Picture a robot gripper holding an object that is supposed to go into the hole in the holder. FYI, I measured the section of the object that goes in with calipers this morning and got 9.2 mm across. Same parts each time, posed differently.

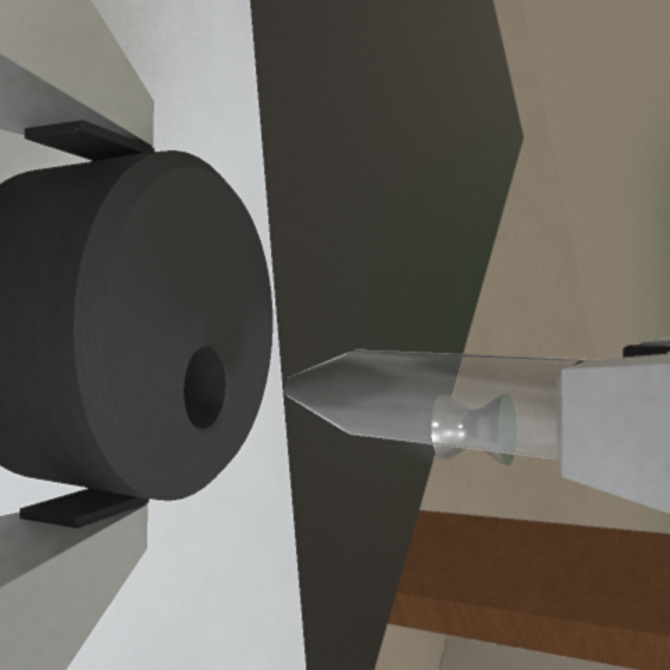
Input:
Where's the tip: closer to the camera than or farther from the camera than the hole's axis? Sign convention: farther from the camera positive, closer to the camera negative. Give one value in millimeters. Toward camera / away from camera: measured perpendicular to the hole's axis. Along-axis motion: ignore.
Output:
+1.2
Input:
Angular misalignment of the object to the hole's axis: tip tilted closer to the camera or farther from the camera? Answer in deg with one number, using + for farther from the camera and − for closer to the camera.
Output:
+7.9
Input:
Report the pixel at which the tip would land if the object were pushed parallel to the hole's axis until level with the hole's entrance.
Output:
[213, 381]

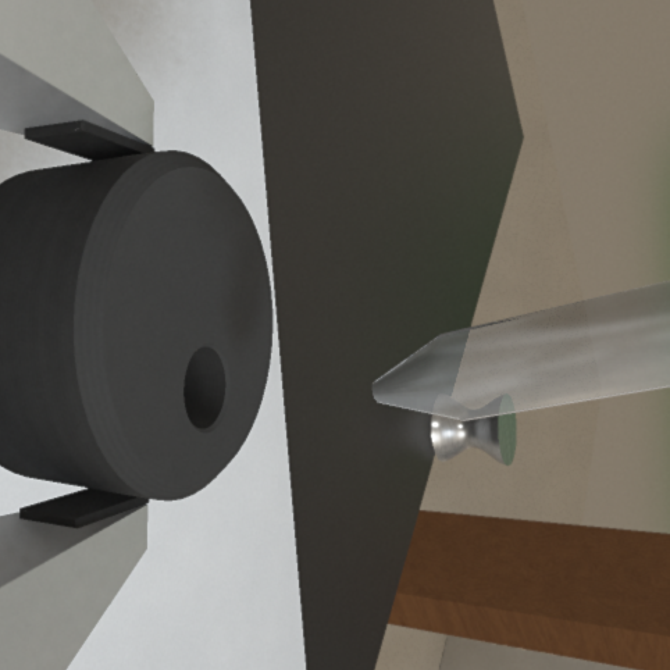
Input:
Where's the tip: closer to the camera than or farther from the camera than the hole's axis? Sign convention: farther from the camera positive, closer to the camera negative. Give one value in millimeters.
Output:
+2.8
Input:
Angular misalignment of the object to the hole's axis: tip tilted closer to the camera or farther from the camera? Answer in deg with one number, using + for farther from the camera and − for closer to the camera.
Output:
+2.8
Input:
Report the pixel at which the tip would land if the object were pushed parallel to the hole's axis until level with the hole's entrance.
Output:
[220, 382]

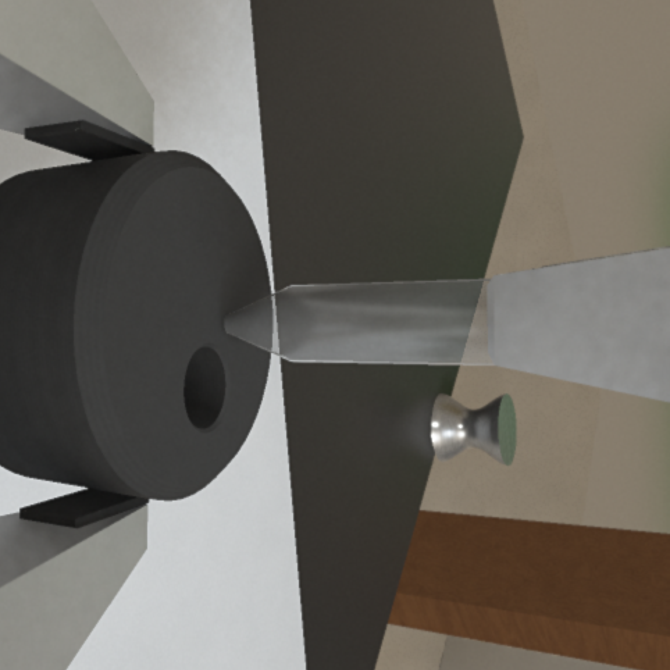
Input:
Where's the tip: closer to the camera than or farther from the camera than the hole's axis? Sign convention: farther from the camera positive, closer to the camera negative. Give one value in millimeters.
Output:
+3.8
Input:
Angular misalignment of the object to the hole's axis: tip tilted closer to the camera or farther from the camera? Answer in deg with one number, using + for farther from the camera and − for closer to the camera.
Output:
-6.6
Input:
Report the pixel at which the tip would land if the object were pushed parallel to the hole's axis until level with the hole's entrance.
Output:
[225, 323]

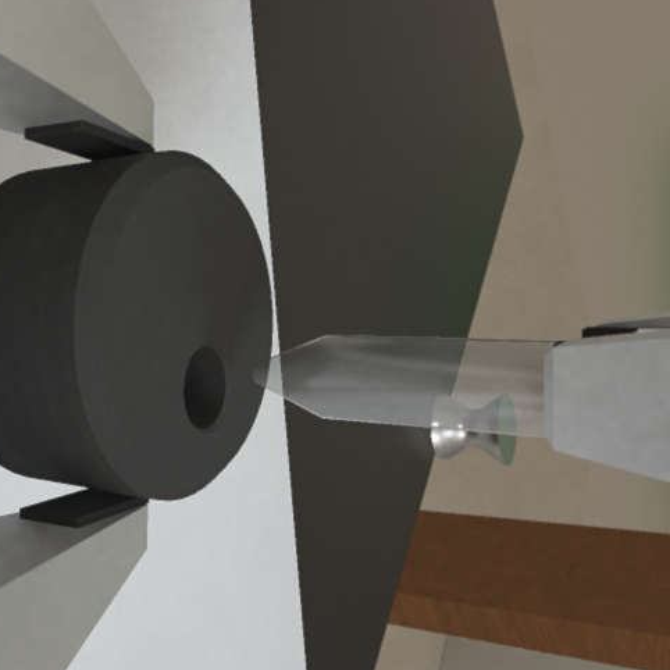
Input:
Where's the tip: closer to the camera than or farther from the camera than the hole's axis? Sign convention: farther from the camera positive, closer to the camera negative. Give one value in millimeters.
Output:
-0.4
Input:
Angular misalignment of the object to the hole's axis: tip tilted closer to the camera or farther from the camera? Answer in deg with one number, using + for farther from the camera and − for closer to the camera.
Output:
-0.5
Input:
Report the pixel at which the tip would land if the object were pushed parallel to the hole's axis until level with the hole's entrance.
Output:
[207, 370]

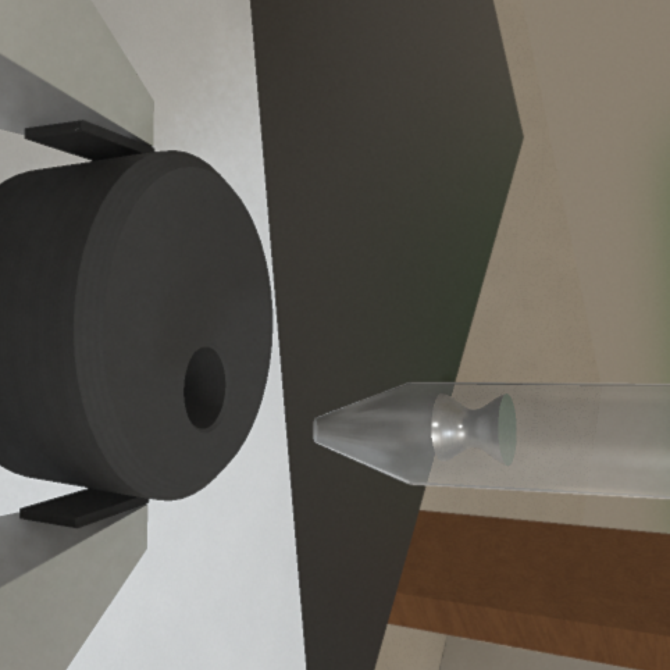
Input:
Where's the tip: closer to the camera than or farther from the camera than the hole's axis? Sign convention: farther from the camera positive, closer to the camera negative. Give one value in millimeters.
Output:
-13.6
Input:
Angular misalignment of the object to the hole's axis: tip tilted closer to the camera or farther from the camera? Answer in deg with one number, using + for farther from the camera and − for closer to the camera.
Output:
-14.0
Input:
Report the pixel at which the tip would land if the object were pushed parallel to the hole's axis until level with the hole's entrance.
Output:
[141, 413]

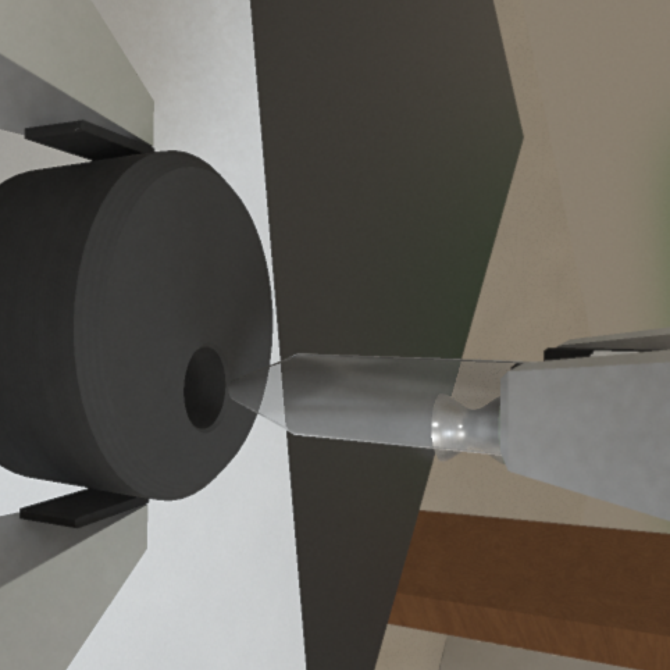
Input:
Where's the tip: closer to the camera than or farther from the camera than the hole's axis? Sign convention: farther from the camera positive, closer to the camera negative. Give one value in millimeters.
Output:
0.0
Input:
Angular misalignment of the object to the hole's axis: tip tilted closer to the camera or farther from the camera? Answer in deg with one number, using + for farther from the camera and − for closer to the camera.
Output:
0.0
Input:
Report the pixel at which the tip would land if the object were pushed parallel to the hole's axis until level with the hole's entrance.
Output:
[208, 387]

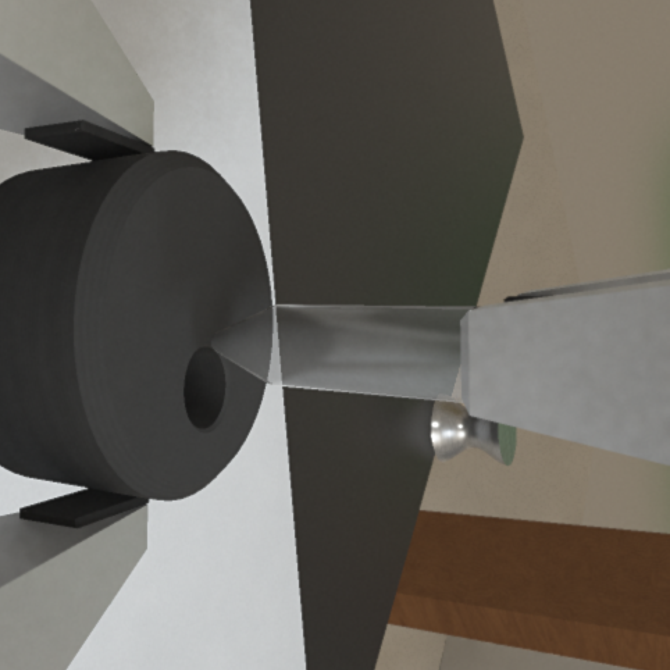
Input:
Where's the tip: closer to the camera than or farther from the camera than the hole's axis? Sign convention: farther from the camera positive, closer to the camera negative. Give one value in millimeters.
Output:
-0.8
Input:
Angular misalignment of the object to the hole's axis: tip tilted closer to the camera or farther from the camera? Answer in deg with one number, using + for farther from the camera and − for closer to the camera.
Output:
+6.4
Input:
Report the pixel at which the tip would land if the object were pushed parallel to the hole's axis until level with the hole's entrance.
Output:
[206, 341]

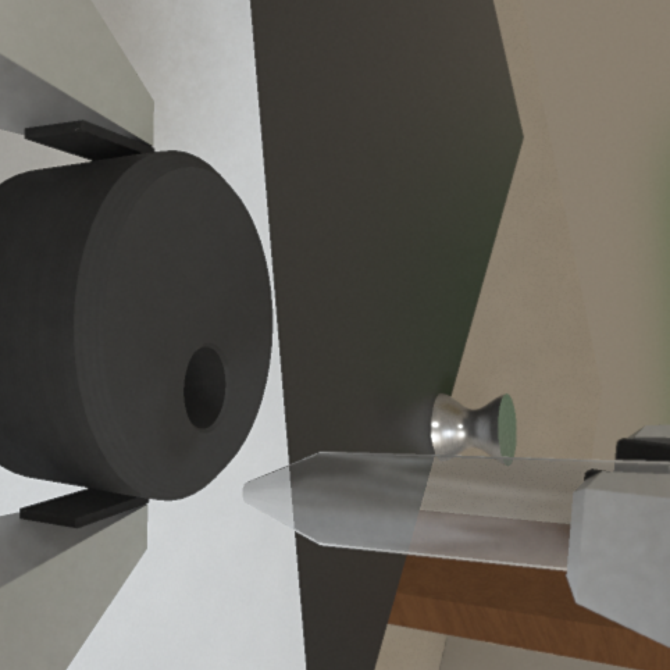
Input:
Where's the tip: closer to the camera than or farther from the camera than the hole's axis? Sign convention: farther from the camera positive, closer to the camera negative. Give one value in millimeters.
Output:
-8.2
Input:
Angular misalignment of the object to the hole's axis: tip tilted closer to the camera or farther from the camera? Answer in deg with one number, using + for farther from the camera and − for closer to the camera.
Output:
-0.5
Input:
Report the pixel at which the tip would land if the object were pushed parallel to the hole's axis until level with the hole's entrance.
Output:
[162, 479]
